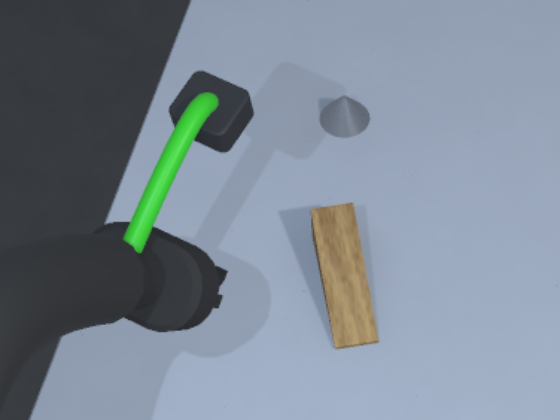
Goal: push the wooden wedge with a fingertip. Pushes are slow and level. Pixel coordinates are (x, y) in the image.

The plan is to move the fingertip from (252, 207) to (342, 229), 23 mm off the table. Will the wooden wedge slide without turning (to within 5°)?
No
